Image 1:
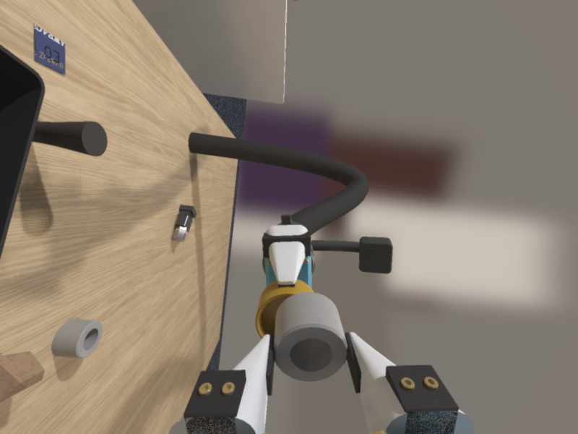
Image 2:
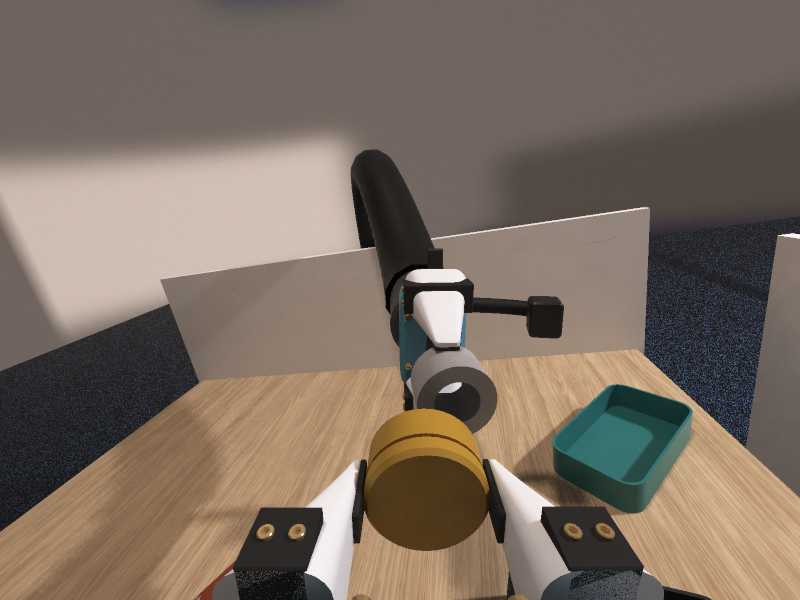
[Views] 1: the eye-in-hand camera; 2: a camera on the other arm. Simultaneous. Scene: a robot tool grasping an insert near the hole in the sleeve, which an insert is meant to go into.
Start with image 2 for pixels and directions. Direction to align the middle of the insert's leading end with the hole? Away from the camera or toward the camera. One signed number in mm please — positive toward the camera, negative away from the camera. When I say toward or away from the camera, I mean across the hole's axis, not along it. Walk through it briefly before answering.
Image 2: leading end at [457, 403], hole at [423, 455]
Image 1: leading end at [307, 318], hole at [287, 323]
Let g be the gap along the axis, d the offset away from image 2's camera, and s the offset to the right in image 2
s ≈ 18.3 mm
In image 2 it looks 20.8 mm out along the axis: 0.65 g - 0.76 d + 0.07 s = 20.8
In image 1 it looks 11.5 mm across the axis (right is positive): -0.99 d + 0.11 s = 11.5
Solving: g = 18.8 mm, d = -9.6 mm
Answer: -9.6
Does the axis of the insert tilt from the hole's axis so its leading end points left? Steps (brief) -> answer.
Leading end at [457, 403]
20 mm back along its center line: [448, 381]
If it were straight, that would be at [451, 381]
The difference has a component of 3.7 px left
At about 1.96 px/mm, that's 3.7 / 1.96 = 1.9 mm
Its tail end leans asin(1.9 / 20) = 5° that way, so its leading end points right
Answer: no
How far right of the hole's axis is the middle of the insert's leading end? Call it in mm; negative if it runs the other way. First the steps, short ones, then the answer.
Leading end at [457, 403], hole at [423, 455]
Gap along the axis ≈ 18.9 mm
Pushed straight in, it lands at [464, 429]
Its miss has a component of 44.9 px right
Scale that way ≈ 2.45 px/mm
Offset = 44.9 / 2.45 = 18.3 mm
Answer: 18.3
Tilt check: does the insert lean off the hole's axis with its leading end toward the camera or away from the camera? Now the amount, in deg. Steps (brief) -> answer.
Leading end at [457, 403]
20 mm back along its center line: [448, 381]
If it were straight, that would be at [451, 381]
The difference has a component of 0.9 px toward the camera
At about 1.75 px/mm, that's 0.9 / 1.75 = 0.5 mm
Its tail end leans asin(0.5 / 20) = 1° that way, so its leading end points away from the camera
Answer: away, 1 degree
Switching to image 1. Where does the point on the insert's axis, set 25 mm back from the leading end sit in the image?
[311, 354]
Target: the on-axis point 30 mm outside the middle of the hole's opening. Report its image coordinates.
[287, 357]
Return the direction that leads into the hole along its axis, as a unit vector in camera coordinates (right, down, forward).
[0.00, -0.23, 0.97]
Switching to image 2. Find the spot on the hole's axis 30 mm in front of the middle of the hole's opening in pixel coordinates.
[420, 413]
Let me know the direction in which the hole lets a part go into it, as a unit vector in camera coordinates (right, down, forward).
[-0.01, 0.27, -0.96]
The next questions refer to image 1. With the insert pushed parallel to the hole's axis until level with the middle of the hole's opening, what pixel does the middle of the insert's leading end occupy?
[305, 300]
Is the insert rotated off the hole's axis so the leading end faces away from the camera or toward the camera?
toward
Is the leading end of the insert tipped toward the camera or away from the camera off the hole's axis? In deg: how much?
toward, 6 degrees
